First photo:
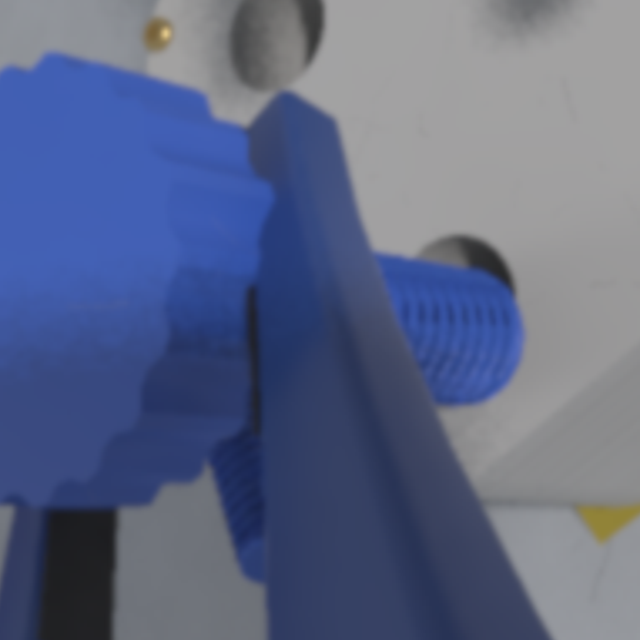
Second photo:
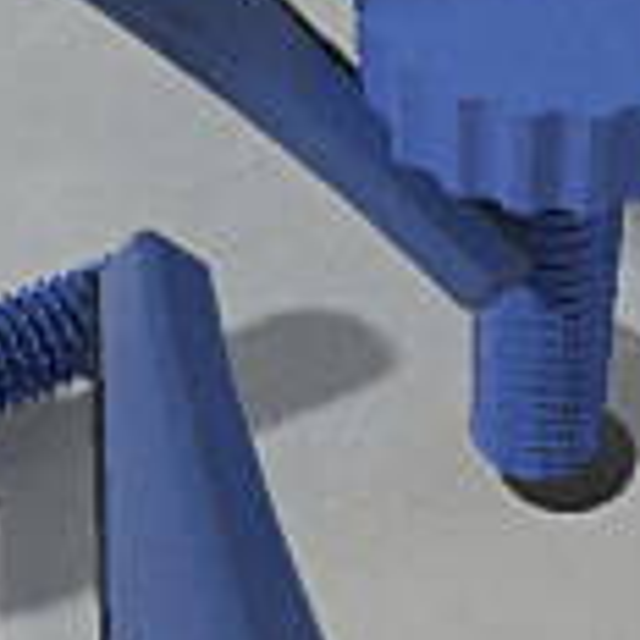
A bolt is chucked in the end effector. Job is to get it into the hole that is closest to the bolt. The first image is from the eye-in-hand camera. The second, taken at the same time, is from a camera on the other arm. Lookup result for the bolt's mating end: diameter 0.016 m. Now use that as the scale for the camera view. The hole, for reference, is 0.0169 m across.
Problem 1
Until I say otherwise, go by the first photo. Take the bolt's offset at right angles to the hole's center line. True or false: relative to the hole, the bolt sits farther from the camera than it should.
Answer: False
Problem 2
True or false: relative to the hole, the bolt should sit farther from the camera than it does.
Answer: True
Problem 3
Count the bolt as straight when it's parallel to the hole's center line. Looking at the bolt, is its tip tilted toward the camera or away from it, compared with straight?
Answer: toward
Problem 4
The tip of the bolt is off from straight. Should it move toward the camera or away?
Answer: away
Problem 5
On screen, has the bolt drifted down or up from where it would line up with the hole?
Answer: Down
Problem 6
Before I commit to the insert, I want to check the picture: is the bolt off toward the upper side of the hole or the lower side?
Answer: It's off toward the lower side in the picture.
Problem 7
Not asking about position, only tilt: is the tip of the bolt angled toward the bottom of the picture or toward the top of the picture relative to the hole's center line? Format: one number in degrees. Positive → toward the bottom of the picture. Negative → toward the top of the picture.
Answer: -2
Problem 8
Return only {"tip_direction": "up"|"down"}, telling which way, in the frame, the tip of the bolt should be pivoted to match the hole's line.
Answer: {"tip_direction": "down"}
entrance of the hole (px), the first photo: (452, 306)
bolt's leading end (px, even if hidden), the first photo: (468, 338)
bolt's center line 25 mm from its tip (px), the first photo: (325, 319)
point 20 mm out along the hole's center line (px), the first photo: (347, 282)
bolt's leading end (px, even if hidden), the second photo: (535, 431)
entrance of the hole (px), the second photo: (566, 454)
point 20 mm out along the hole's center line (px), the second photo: (571, 343)
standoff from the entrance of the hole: 0 mm
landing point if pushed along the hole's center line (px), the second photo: (535, 434)
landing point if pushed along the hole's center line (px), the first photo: (470, 339)
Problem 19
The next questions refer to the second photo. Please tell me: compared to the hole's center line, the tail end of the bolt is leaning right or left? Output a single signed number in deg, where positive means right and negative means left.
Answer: 1
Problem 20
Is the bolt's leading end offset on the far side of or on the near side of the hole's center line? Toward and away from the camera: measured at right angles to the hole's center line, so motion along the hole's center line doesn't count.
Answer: far side
